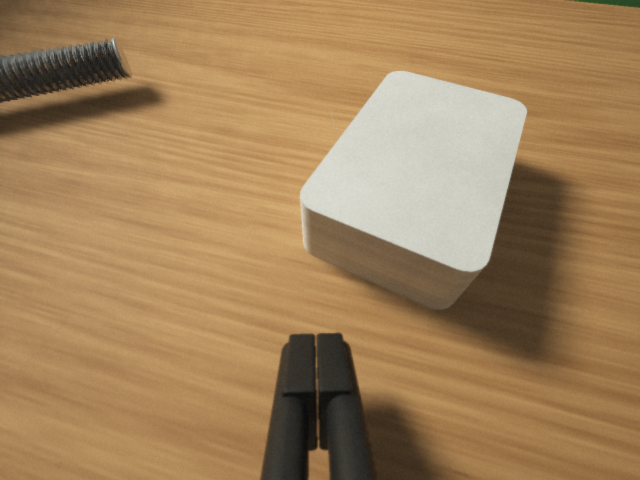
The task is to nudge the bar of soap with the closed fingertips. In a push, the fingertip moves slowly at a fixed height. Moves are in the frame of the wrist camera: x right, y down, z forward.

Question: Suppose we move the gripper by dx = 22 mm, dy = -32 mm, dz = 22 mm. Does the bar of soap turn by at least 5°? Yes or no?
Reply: No

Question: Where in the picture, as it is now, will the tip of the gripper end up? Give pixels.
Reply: (382, 239)

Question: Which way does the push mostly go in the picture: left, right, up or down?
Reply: up

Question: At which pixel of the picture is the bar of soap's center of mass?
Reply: (416, 173)

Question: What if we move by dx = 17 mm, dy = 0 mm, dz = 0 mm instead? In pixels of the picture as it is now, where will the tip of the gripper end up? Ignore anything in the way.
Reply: (380, 358)

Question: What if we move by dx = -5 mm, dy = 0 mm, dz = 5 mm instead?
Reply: (300, 352)

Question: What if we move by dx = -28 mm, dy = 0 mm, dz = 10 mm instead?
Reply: (224, 344)

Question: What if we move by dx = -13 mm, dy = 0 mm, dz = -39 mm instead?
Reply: (225, 453)

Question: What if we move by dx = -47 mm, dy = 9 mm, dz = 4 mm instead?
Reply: (151, 383)
